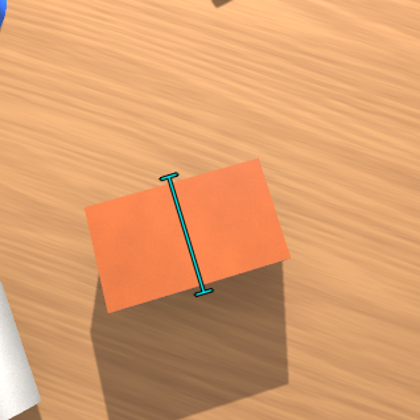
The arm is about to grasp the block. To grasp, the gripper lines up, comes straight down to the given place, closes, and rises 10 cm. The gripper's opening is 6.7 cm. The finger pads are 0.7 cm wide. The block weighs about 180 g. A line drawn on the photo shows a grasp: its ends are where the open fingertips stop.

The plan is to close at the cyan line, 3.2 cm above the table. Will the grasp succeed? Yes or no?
Yes
